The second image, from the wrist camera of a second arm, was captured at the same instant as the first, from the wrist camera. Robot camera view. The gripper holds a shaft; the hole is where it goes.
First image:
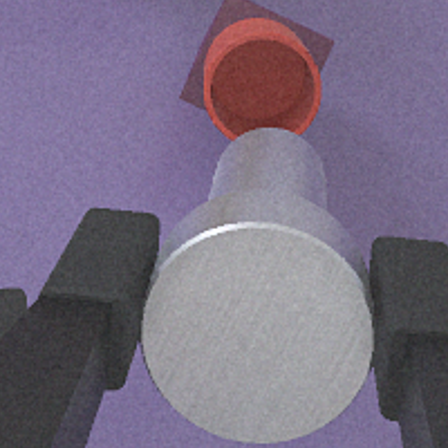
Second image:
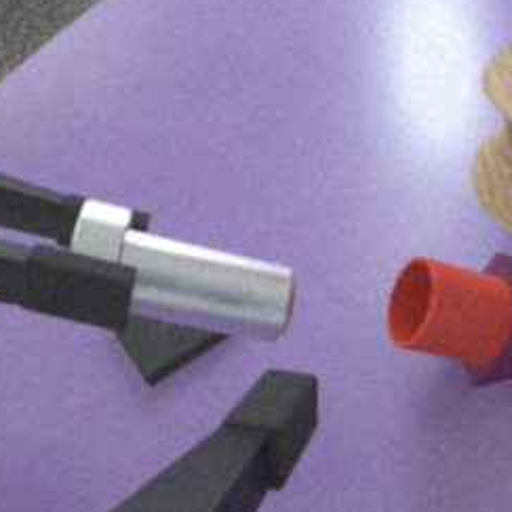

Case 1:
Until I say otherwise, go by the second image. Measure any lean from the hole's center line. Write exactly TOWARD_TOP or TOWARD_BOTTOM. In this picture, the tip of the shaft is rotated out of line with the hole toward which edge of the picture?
TOWARD_TOP
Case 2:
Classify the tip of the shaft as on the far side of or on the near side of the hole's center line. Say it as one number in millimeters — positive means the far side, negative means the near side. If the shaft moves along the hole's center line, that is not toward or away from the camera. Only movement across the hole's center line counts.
3
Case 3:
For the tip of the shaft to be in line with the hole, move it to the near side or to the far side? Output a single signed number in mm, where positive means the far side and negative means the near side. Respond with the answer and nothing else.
-3
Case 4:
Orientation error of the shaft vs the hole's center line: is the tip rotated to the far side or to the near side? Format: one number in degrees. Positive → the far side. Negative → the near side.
-6.4
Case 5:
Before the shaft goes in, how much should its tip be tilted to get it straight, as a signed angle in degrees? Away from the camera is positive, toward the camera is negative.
+6.4°
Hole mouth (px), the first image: (262, 91)
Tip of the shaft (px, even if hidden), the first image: (270, 176)
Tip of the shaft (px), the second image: (286, 305)
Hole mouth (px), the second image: (409, 301)
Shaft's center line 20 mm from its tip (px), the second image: (209, 289)
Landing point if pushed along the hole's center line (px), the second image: (396, 331)
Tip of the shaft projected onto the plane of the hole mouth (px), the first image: (260, 133)
